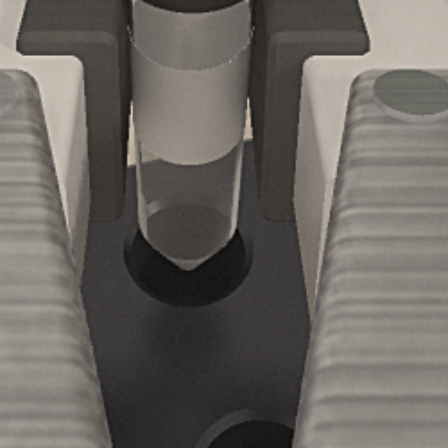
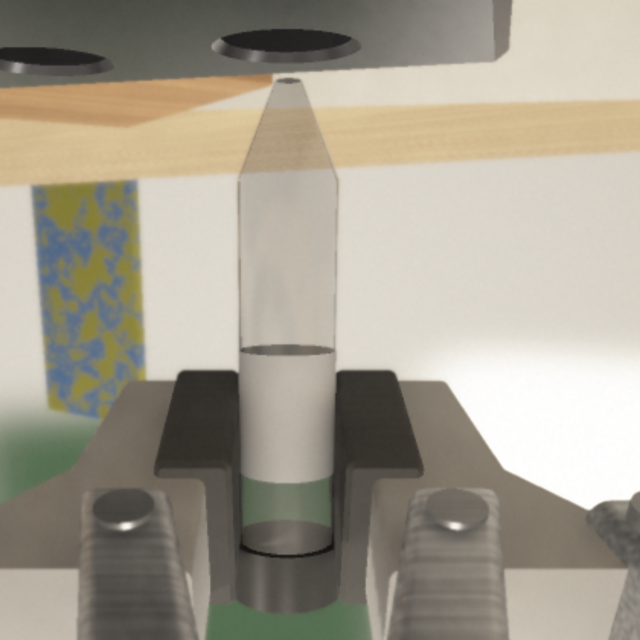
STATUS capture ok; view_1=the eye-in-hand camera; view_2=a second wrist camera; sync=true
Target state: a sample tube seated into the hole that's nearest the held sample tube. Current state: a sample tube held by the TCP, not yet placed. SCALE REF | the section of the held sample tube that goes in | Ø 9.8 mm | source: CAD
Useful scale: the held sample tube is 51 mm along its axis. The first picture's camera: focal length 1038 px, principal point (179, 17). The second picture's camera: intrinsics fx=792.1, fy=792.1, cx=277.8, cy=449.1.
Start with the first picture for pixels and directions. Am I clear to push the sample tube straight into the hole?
No. Move the sample tube 3.6 mm farther from the camera. Then push it straight in.
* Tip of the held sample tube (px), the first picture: (187, 259)
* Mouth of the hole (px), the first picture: (188, 247)
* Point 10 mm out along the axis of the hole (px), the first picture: (189, 196)
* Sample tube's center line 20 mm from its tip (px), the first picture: (188, 150)
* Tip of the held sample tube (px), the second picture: (288, 80)
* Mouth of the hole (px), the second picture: (286, 47)
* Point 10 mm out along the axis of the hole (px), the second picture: (286, 157)
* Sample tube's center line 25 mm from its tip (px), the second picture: (287, 349)
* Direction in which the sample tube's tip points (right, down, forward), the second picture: [0.00, -0.97, -0.24]
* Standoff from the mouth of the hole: 3.6 mm
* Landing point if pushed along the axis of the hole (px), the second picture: (288, 38)
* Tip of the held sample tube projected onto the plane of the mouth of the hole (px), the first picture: (187, 276)
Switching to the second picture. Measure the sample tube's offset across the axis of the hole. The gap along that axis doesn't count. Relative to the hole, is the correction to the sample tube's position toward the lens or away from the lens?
Away from the lens
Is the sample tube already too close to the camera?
Yes
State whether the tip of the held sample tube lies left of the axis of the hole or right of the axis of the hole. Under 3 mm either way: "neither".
neither
